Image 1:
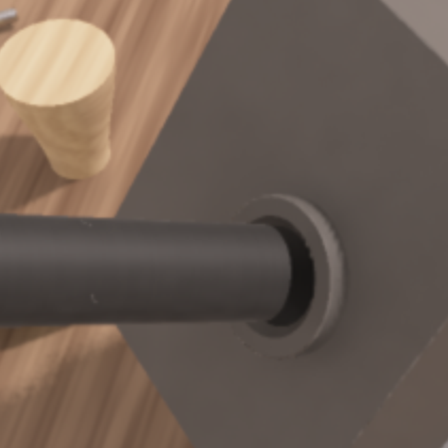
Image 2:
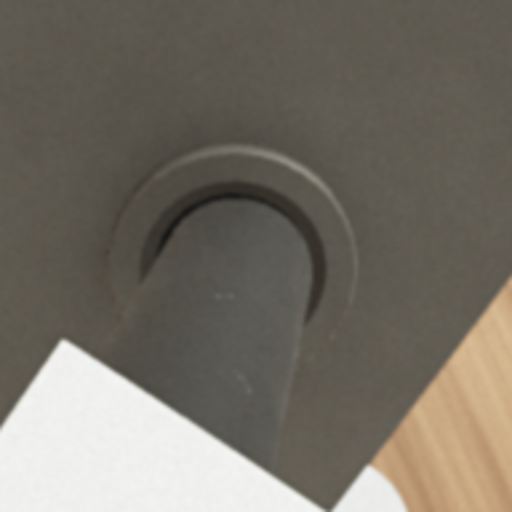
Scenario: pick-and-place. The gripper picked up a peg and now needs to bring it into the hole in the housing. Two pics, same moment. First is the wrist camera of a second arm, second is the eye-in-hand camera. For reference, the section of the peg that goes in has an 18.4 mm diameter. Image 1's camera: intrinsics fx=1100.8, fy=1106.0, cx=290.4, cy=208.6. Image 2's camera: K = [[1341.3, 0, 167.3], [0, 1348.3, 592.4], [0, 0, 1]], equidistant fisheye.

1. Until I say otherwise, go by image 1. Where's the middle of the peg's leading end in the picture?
(261, 272)
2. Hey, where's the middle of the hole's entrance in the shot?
(270, 276)
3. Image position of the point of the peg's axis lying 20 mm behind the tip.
(170, 271)
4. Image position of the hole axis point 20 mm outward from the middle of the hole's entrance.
(192, 282)
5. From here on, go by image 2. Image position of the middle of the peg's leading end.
(237, 271)
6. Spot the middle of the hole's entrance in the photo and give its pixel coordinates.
(233, 272)
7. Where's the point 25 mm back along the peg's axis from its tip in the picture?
(212, 335)
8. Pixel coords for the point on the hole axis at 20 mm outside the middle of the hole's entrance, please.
(244, 325)
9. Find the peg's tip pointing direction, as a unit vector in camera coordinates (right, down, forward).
[0.15, -0.49, 0.86]
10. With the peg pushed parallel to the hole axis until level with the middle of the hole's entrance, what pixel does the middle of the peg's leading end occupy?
(235, 264)
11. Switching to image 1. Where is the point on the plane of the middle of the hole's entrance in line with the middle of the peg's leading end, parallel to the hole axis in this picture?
(272, 271)
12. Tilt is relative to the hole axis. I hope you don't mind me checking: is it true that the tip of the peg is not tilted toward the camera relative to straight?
No
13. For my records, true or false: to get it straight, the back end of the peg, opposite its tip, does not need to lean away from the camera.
True
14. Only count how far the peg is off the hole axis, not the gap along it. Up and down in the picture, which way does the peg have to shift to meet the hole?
Down
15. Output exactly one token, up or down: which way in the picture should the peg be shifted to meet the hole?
down
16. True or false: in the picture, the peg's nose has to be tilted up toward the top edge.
True
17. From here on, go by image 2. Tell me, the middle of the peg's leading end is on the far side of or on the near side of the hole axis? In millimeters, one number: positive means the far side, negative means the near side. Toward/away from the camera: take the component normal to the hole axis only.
-1
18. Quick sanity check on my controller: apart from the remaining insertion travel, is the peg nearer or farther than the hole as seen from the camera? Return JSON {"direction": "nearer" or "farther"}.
{"direction": "nearer"}
